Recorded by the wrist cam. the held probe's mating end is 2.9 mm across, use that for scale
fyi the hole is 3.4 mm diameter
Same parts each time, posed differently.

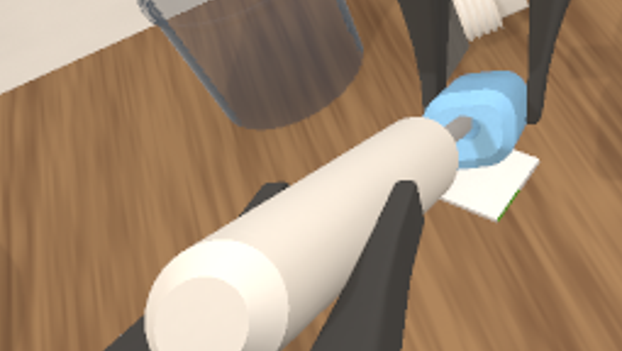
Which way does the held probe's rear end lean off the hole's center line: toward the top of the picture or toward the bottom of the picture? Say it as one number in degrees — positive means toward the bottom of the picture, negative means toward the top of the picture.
-2

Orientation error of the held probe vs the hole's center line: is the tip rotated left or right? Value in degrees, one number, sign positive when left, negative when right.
-5
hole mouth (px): [469, 128]

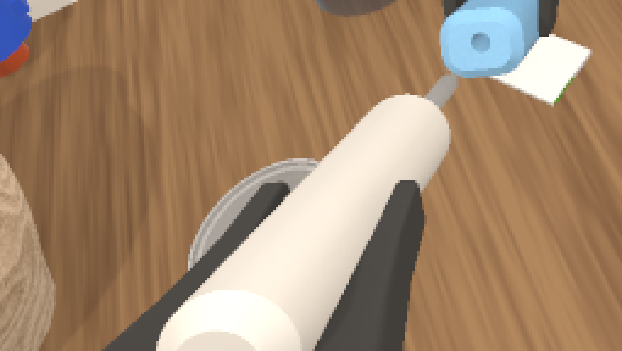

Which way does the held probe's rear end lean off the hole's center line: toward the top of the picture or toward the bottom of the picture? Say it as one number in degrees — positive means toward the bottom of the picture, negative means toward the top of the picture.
0

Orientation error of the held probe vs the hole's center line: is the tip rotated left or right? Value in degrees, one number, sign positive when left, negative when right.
3
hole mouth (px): [480, 42]

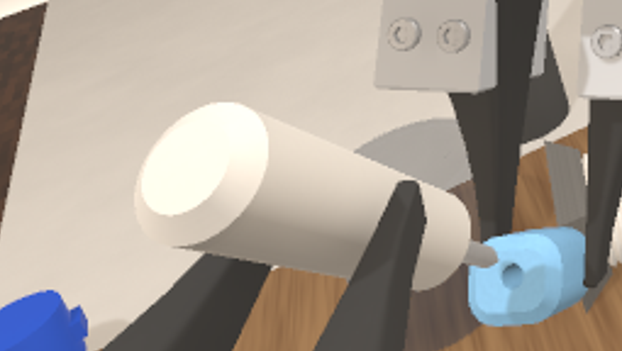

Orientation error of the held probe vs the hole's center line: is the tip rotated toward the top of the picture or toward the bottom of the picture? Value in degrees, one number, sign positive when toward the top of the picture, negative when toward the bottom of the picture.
-11
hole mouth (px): [512, 276]

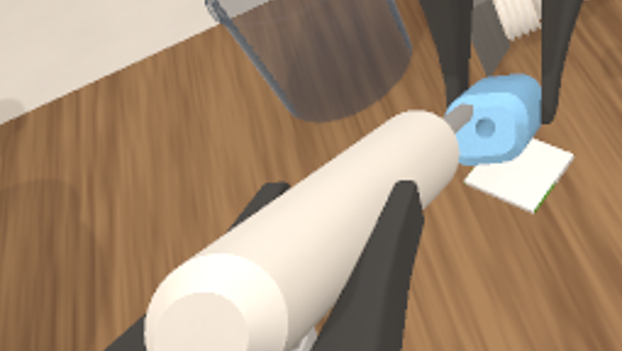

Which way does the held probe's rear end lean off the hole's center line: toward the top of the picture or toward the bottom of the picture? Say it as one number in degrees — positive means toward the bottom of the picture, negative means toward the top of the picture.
1

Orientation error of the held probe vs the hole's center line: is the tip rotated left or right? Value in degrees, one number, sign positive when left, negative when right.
-2
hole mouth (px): [485, 128]

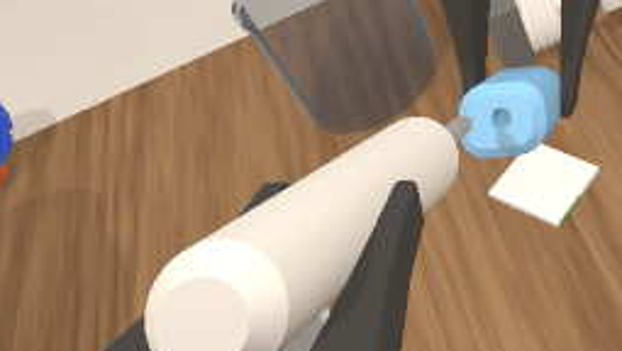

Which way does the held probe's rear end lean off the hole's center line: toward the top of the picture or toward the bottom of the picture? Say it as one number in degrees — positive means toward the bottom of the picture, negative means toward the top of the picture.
0

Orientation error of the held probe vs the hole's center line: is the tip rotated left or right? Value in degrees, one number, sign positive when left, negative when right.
0
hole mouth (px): [501, 118]

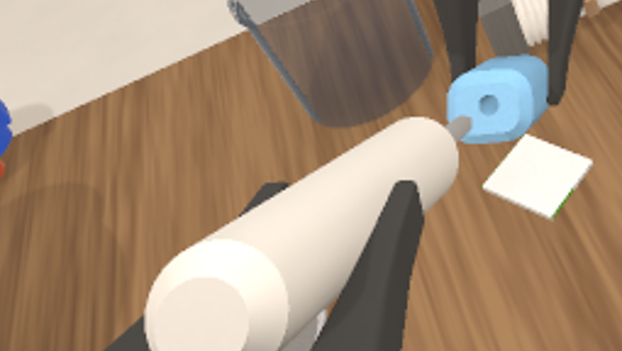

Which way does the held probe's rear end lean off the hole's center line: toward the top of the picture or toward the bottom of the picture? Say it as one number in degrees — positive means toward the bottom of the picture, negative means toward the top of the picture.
0

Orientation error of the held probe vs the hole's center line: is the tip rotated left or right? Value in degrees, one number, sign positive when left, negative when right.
0
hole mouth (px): [488, 105]

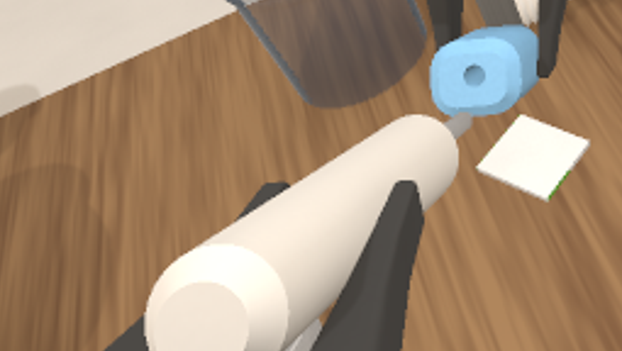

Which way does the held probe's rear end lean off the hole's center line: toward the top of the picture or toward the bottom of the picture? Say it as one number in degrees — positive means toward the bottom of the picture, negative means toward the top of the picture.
0

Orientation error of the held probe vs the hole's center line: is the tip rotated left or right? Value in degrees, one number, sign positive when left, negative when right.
0
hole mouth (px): [474, 75]

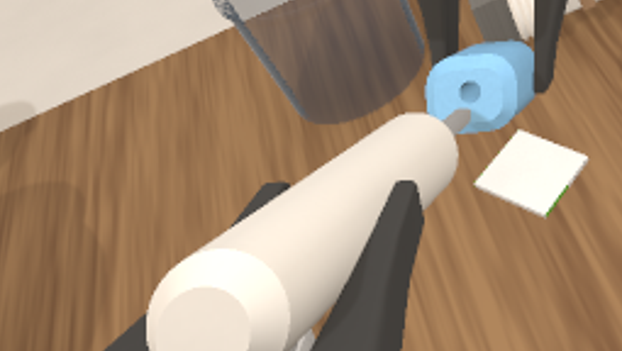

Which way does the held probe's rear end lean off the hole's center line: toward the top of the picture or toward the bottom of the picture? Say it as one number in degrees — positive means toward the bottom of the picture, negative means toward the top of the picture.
2

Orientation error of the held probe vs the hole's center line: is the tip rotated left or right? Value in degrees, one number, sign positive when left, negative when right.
0
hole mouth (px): [470, 92]
